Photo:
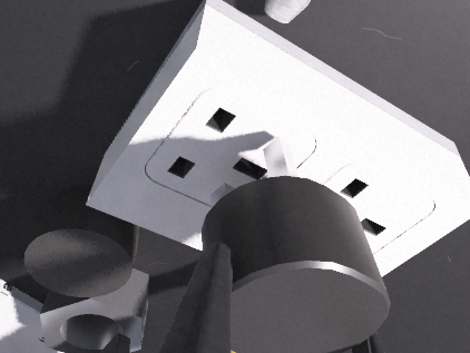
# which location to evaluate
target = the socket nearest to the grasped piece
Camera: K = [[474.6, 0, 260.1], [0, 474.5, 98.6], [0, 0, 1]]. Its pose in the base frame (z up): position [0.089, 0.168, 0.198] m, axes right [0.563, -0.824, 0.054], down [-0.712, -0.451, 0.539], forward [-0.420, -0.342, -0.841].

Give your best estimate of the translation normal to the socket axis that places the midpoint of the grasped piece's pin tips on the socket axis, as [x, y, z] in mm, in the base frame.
[-2.0, 13.8, -0.2]
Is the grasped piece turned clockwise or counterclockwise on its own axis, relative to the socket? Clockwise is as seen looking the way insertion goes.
clockwise
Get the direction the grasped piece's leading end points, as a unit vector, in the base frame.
[0.01, 0.10, -0.99]
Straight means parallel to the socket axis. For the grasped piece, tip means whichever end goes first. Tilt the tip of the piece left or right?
Right
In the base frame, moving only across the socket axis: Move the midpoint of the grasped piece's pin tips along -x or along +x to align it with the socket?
-x
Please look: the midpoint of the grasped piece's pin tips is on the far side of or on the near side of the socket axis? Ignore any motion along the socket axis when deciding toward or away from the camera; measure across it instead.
far side
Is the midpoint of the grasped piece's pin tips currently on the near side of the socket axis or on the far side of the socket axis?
far side
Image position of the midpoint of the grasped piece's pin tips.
(272, 182)
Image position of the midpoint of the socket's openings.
(228, 158)
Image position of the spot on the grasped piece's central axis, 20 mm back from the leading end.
(284, 238)
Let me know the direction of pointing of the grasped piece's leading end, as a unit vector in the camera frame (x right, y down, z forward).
[-0.14, -0.59, 0.80]
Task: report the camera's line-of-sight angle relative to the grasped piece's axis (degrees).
47
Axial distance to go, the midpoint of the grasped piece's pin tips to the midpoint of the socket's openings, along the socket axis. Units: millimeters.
3 mm
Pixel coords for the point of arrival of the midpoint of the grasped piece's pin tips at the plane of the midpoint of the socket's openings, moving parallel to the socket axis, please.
(271, 173)
